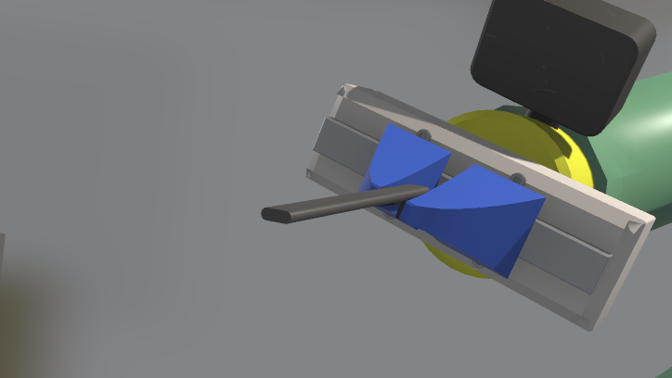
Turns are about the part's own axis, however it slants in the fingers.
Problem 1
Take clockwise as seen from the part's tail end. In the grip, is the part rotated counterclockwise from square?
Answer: No
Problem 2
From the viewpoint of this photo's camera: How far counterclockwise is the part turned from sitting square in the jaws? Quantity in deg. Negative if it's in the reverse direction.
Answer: +18
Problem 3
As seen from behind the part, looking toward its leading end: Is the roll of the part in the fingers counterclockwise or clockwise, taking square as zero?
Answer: Clockwise
